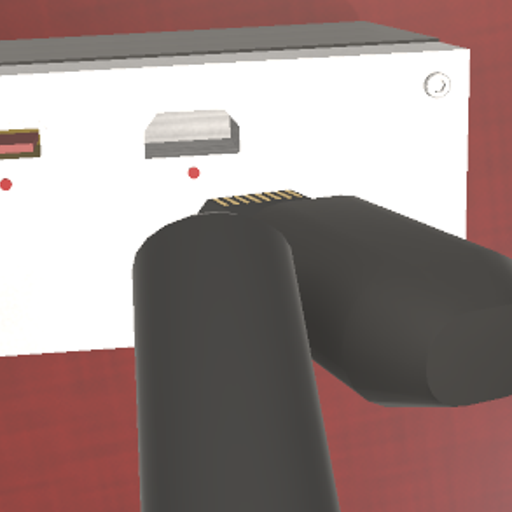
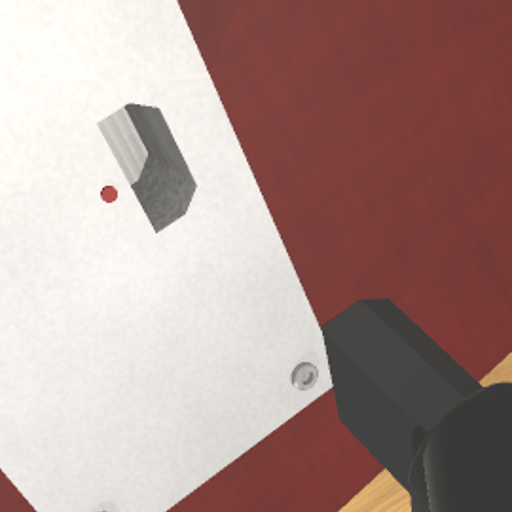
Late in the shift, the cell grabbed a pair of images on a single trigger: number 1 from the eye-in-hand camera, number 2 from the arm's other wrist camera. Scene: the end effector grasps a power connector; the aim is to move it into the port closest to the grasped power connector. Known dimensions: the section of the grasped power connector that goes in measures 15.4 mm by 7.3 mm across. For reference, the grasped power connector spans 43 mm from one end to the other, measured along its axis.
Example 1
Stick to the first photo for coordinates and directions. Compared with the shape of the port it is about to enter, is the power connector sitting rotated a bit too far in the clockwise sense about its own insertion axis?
Yes

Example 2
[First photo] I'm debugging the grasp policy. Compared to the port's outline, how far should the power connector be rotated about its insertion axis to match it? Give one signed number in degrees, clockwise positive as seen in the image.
-2°

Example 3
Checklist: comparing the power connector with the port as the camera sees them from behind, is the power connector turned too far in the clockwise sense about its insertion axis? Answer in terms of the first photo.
Yes

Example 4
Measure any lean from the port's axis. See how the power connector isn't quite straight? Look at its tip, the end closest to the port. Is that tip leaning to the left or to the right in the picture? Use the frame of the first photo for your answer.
Left

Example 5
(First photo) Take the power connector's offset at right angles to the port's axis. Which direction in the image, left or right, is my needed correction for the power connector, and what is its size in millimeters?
Left, 3.3 mm

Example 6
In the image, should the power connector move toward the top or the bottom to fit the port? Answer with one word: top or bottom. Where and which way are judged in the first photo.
top

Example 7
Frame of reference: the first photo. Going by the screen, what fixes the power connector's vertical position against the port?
Bring it higher
